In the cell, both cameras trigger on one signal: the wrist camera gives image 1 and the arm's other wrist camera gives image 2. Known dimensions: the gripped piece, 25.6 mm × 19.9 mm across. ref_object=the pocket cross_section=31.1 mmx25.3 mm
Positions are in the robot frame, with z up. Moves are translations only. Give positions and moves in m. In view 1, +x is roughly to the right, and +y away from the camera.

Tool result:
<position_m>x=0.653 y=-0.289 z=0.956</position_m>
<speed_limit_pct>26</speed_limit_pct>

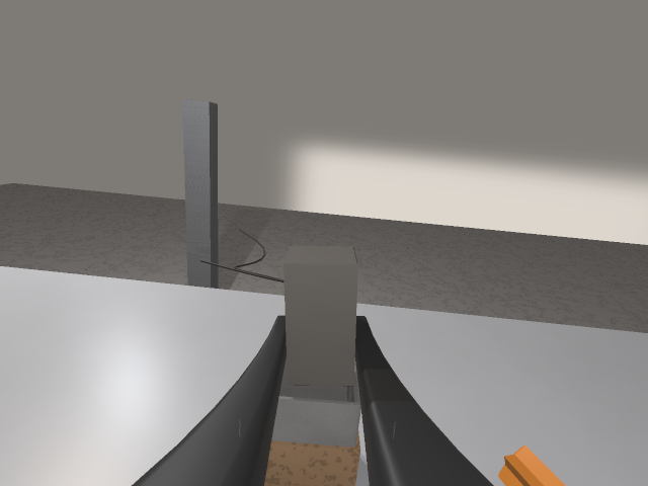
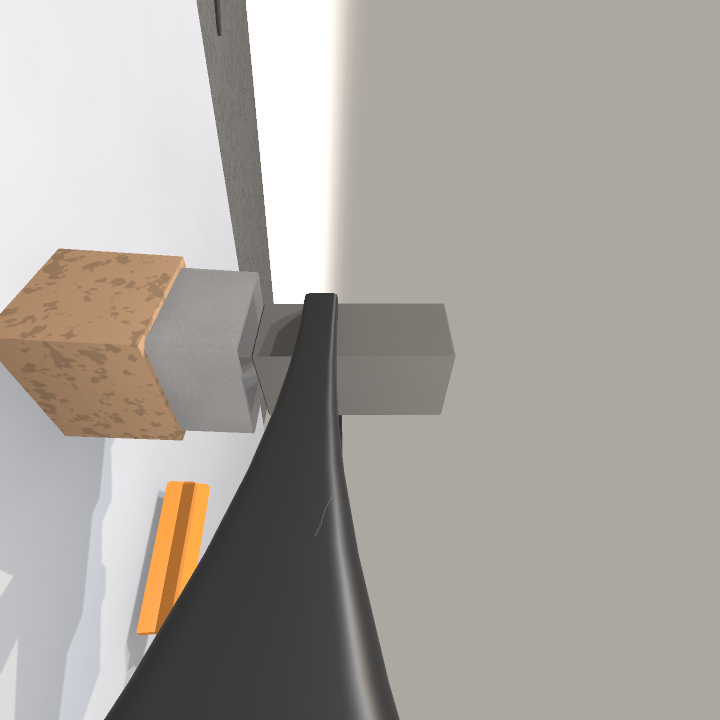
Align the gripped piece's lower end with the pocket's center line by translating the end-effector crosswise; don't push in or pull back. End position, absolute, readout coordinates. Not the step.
x=0.651 y=-0.289 z=0.956
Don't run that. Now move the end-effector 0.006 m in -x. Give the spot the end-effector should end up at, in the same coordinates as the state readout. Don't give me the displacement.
x=0.647 y=-0.289 z=0.956
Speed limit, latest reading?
26%
